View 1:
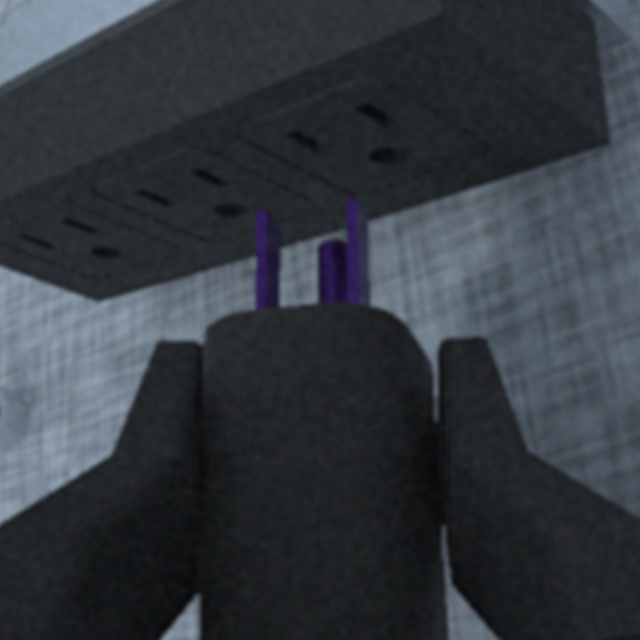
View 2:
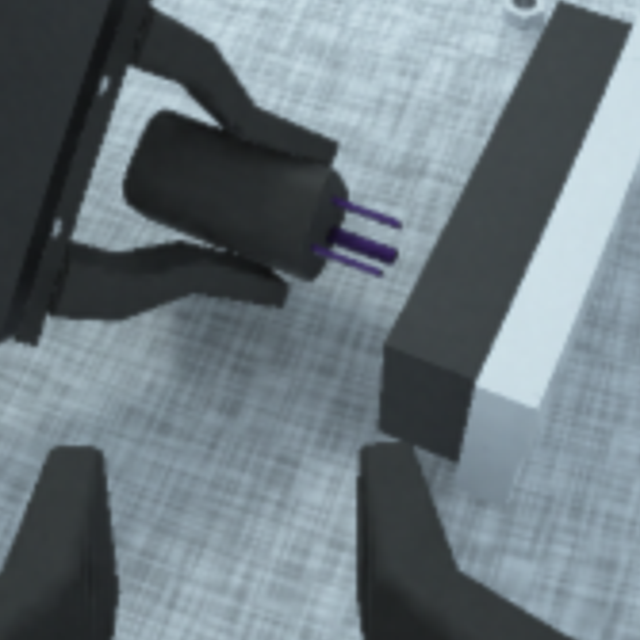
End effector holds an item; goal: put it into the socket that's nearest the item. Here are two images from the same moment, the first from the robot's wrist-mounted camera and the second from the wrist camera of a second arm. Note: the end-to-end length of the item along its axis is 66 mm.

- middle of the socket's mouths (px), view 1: [364, 141]
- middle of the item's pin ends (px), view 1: [323, 227]
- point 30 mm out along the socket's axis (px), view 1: [367, 342]
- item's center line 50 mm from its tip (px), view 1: [328, 583]
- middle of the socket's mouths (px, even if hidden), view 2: [427, 295]
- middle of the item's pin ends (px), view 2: [394, 254]
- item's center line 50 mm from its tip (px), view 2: [210, 185]
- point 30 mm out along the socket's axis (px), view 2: [314, 251]
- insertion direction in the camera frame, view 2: [0.91, 0.33, -0.24]
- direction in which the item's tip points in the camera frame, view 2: [0.92, 0.33, -0.20]
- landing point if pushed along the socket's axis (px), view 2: [438, 271]
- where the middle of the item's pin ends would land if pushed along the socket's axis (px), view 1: [323, 153]

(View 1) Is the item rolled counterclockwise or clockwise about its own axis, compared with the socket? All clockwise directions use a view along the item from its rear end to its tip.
clockwise

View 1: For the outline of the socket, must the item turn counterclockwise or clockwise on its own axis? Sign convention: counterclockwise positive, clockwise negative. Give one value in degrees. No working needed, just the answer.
24.5

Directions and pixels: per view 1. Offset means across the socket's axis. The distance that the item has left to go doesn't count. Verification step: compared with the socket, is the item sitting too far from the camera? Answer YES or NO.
YES

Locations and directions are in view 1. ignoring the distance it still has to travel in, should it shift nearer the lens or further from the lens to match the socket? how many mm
nearer the lens, 4 mm

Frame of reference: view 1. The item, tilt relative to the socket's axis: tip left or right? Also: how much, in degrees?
left, 0.5 degrees

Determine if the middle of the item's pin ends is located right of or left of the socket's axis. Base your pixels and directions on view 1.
left

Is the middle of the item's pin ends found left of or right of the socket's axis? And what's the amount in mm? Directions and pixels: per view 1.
left, 6 mm

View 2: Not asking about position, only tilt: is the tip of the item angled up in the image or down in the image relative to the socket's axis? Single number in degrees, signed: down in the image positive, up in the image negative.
-0.8

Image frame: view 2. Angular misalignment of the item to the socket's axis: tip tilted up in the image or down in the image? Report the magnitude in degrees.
up, 0.8 degrees

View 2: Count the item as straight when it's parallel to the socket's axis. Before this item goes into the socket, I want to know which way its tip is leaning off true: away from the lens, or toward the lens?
Away from the lens

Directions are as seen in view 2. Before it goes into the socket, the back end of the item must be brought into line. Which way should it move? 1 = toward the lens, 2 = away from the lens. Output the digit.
2
